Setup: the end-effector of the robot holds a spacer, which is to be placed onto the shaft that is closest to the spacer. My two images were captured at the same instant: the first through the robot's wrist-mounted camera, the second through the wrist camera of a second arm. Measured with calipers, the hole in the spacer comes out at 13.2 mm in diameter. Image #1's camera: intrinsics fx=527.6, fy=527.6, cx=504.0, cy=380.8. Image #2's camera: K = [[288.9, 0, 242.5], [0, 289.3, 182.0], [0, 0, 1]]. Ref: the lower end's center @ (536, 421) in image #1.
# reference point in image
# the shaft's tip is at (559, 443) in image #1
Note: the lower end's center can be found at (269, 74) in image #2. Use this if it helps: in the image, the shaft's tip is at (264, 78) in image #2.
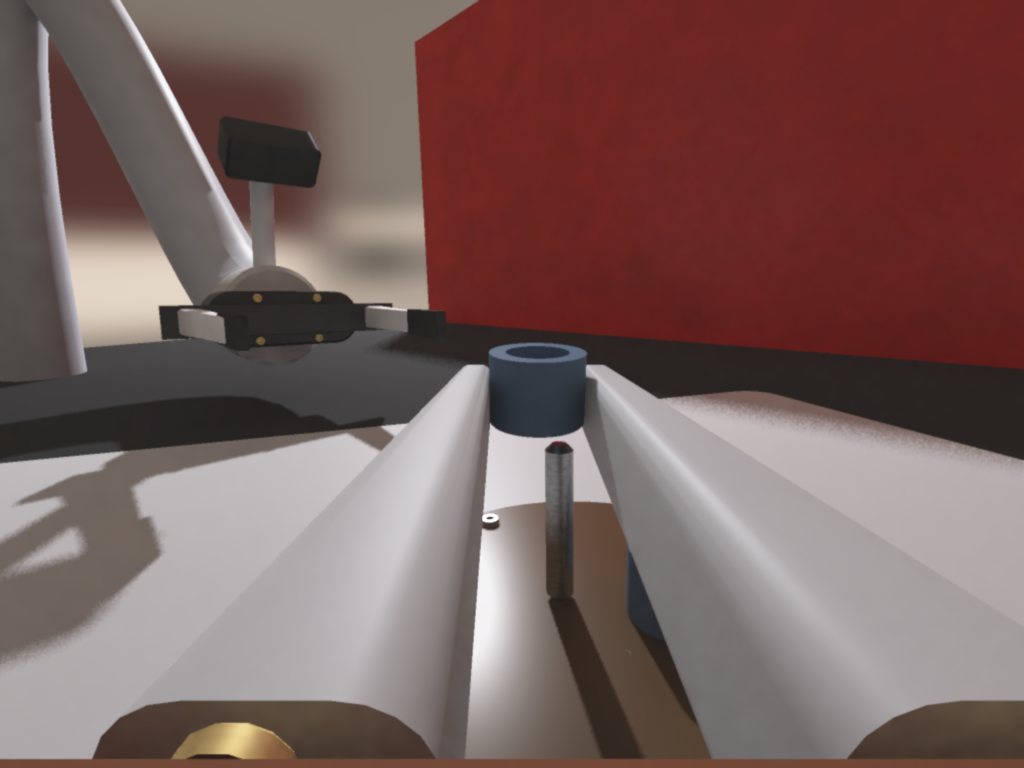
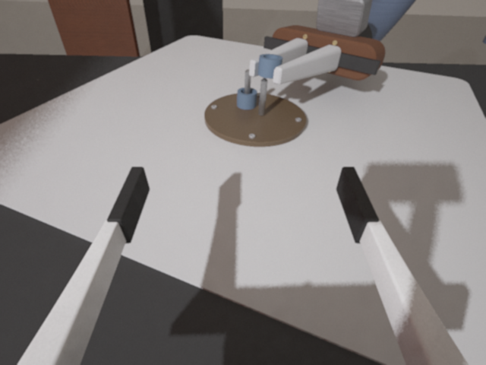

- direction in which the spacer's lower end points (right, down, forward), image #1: [0.00, 0.97, 0.25]
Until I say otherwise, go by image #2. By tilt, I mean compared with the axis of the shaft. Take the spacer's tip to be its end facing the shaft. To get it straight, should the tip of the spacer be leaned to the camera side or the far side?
Lean it 4° to the far side.
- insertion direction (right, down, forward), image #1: [0.03, 0.98, 0.19]
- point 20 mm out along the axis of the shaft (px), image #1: (558, 349)
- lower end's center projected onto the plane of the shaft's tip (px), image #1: (536, 443)
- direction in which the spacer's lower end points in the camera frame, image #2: [-0.06, 0.79, 0.61]
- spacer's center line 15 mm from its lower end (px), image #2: (271, 56)
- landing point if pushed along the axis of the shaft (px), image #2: (268, 80)
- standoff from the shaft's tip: 5 mm
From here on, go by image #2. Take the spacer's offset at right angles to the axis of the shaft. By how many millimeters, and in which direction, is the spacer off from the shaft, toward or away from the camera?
3 mm toward the camera
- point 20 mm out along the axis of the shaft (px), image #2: (266, 55)
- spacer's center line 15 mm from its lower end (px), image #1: (537, 352)
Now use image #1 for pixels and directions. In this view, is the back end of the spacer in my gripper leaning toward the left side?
No
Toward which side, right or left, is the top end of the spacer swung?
right
